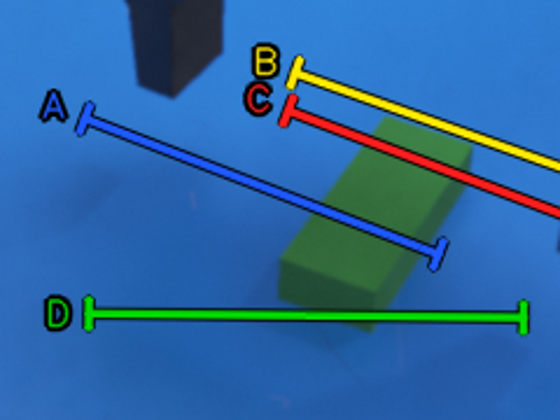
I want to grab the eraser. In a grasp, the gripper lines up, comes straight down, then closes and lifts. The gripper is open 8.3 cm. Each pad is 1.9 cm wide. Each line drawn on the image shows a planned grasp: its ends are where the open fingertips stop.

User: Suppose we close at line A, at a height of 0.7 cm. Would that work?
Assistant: Yes
